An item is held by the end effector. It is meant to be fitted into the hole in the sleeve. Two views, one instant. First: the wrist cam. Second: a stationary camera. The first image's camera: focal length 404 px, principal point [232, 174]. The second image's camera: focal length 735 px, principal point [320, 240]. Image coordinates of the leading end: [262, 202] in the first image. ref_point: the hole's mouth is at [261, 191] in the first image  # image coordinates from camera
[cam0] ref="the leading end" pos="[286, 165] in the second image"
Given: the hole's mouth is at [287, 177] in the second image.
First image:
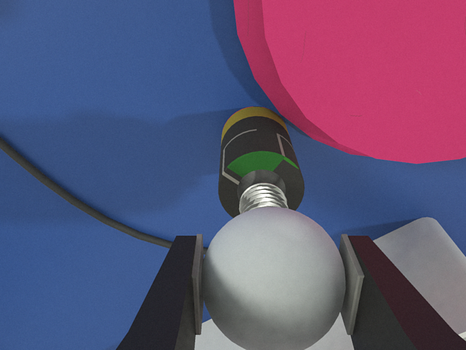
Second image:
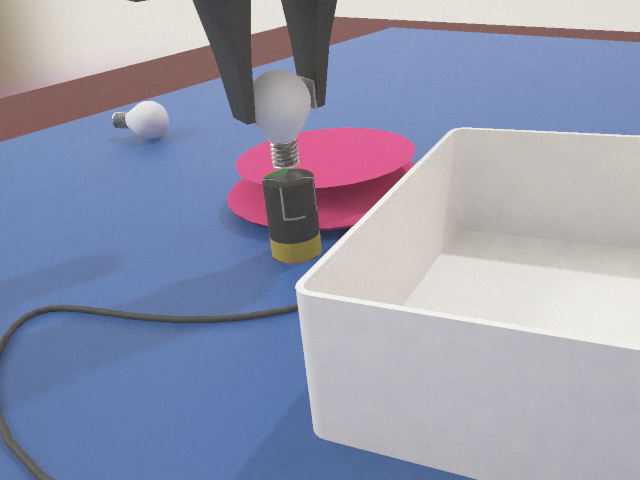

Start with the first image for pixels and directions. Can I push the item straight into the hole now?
Yes. It's lined up and straight, so slide it straight in.
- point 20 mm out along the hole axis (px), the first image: [266, 229]
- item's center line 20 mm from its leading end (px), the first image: [268, 244]
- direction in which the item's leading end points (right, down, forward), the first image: [0.00, -0.46, 0.89]
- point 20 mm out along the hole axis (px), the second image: [283, 139]
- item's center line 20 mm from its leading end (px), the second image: [281, 126]
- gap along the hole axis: 6.6 mm
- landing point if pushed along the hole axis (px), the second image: [287, 177]
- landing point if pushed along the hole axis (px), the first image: [261, 191]
